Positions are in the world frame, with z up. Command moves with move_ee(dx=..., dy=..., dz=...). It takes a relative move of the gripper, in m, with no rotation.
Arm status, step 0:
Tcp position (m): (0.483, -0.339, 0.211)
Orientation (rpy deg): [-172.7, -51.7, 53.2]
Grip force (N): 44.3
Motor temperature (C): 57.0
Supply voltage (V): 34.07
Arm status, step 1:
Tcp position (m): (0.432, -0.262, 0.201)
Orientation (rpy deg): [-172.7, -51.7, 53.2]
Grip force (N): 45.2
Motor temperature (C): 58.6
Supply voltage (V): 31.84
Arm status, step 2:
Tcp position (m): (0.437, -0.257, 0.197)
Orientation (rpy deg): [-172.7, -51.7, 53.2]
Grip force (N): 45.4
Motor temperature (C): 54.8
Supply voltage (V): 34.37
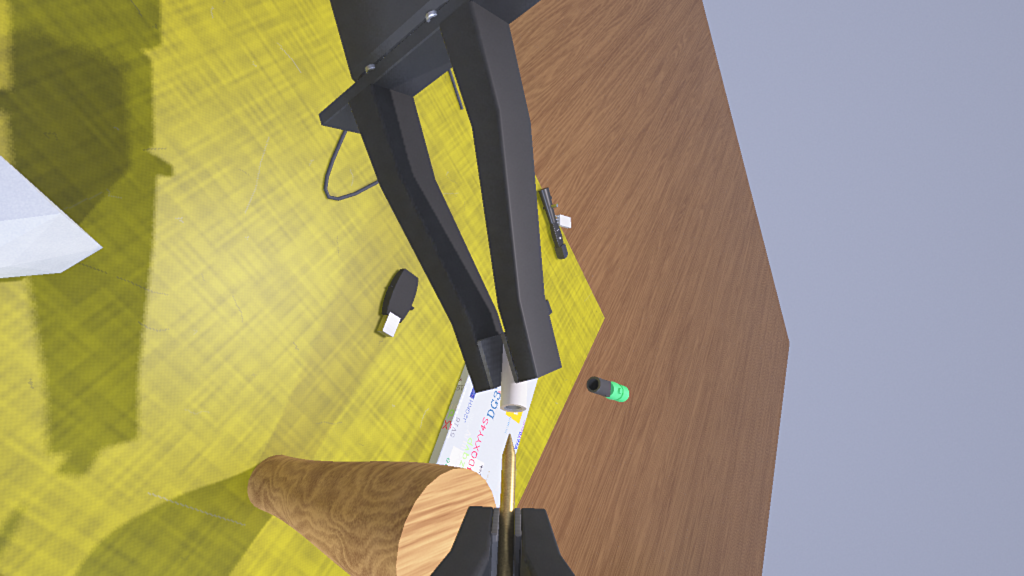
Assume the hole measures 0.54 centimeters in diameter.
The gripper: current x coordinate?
0.437
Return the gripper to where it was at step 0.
move_ee(dx=0.046, dy=-0.082, dz=0.014)
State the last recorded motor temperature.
54.8 C
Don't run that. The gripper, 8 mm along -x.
move_ee(dx=-0.008, dy=0.000, dz=0.000)
